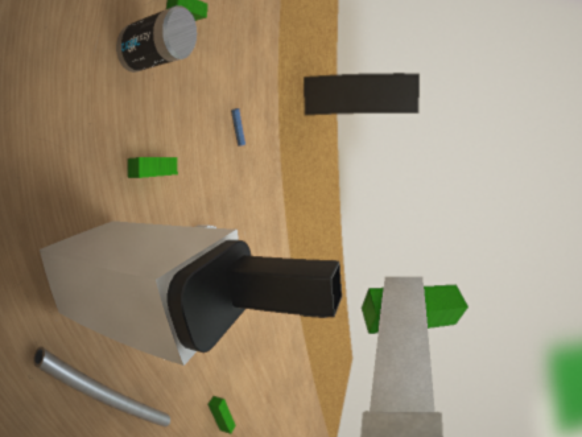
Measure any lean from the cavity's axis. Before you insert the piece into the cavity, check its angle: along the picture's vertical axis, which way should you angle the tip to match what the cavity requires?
Up

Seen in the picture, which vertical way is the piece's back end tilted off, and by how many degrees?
Up, 3°

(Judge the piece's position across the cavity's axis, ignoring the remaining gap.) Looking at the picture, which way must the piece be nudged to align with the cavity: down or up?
Up

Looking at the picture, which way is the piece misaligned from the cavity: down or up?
Down

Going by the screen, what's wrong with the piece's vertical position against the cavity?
It's low

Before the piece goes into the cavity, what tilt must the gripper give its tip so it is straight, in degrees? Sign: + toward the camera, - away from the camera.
-25°
